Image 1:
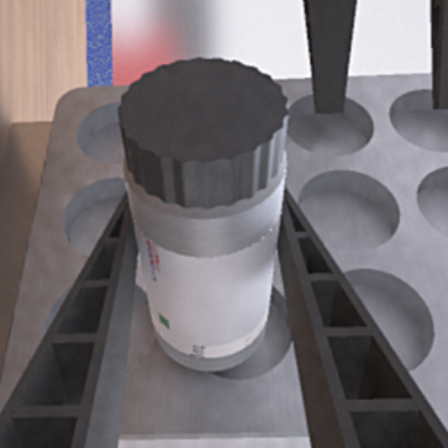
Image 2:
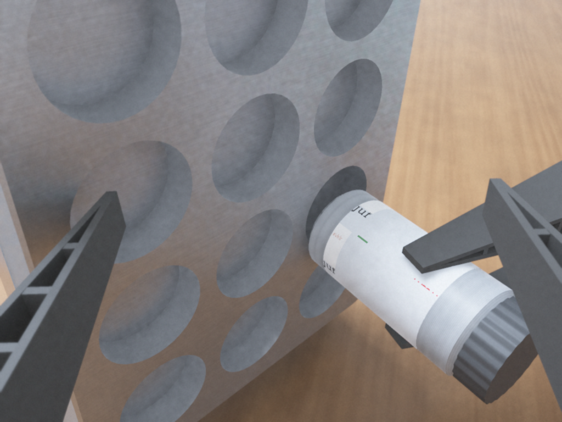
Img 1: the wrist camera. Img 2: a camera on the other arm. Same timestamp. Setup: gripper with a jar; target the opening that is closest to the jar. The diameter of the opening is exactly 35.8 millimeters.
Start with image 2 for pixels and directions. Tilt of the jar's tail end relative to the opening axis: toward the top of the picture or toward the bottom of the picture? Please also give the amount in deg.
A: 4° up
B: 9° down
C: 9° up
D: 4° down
D
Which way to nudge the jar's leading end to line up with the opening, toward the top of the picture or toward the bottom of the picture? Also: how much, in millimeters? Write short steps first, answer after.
Leading end at (338, 225), opening at (337, 207)
Gap along the axis ≈ 1.7 mm
Pushed straight in, it lands at (335, 223)
Its miss has a component of 14.8 px toward the bottom of the picture
Scale that way ≈ 2.5 px/mm
Offset = 14.8 / 2.5 = 5.9 mm
=> 5.9 mm up
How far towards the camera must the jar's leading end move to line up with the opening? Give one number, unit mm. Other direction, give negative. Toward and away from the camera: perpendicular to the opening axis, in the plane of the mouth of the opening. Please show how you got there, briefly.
Image 2: leading end at (338, 225), opening at (337, 207)
Image 1: leading end at (209, 321), opening at (235, 322)
Let g be the gap along the axis, d the offset away from image 2's camera, and s the offset downward in image 2
s ≈ 5.9 mm
In image 2 it looks 4.2 mm out along the axis: 0.87 g + 0.49 d - 0.01 s = 4.2
In image 1 it looks -0.2 mm out along the axis: 0.4 g - 0.73 d + 0.55 s = -0.2
Solving: g = 1.7 mm, d = 5.7 mm
=> 5.7
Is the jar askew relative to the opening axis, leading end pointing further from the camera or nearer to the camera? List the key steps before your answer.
If it were straight, the jar would be seen about 62° from end-on
It's seen about 58° from end-on
Its tail end leans 62 - 58 = 4° nearer to the camera, so its leading end points further from the camera
=> further
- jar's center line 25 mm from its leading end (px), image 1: (208, 274)
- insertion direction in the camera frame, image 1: [0.05, 0.59, 0.81]
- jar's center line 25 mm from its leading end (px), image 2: (383, 259)
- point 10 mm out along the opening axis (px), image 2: (356, 218)
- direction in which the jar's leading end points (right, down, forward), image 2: [-0.61, -0.49, 0.62]
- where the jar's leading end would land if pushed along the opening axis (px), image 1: (209, 323)
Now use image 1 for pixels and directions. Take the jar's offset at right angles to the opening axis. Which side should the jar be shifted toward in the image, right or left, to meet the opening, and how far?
Right, 8.2 mm
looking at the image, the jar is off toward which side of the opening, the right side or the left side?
the left side
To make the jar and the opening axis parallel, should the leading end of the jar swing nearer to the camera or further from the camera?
further
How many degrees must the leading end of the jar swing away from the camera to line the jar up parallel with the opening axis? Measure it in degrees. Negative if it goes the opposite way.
6
